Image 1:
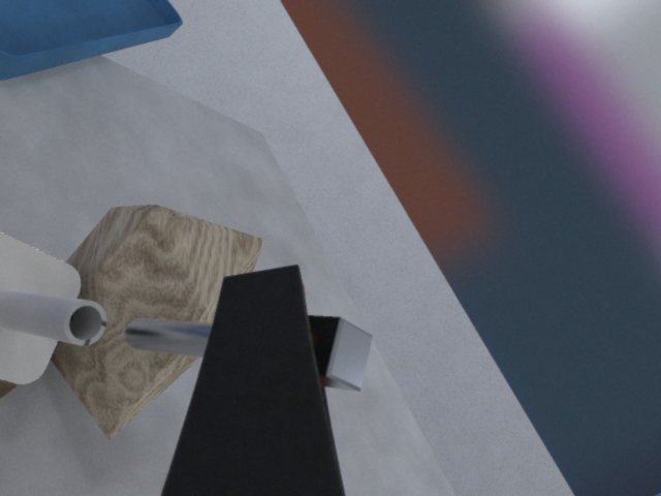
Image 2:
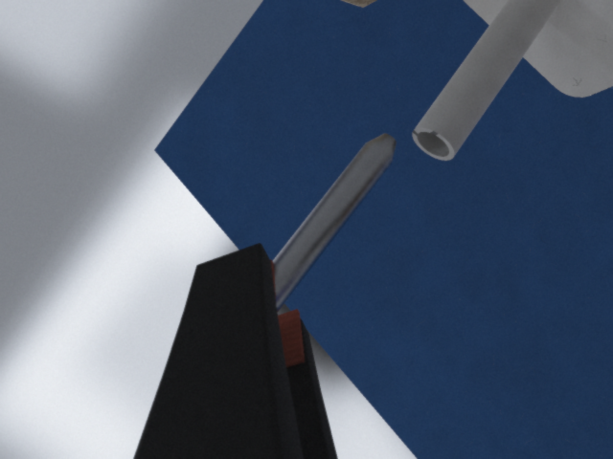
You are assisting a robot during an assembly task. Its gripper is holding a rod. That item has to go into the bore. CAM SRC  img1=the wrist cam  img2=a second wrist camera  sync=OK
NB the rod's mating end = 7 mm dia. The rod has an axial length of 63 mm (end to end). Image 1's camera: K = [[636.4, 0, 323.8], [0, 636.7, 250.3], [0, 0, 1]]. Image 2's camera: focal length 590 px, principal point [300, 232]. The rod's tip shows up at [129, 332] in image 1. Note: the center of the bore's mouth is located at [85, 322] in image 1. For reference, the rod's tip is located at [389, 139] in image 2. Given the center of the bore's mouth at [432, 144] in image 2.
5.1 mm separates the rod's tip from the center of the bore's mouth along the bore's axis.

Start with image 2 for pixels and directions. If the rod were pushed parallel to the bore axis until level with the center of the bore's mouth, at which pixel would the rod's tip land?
[402, 121]

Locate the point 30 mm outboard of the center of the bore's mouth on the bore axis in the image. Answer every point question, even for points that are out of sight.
[354, 256]

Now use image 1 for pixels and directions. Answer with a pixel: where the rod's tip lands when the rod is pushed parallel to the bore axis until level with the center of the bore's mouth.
[116, 330]

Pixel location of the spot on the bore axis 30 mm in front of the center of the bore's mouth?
[165, 337]

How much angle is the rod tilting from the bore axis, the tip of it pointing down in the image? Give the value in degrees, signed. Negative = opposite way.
2.6

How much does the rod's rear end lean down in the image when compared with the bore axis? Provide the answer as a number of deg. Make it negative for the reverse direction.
-2.6

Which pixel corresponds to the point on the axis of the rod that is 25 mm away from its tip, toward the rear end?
[201, 339]

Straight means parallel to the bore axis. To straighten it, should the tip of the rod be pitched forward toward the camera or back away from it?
The tip should be pitched back away from the camera.

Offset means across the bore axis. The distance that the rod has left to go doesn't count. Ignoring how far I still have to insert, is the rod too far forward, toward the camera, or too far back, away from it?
It's too far back.

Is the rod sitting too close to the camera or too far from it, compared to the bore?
Too far

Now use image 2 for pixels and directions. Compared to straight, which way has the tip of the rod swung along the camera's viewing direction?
Toward the camera

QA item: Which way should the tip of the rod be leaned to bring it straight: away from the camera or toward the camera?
The tip should be leaned 2.5° away from the camera.
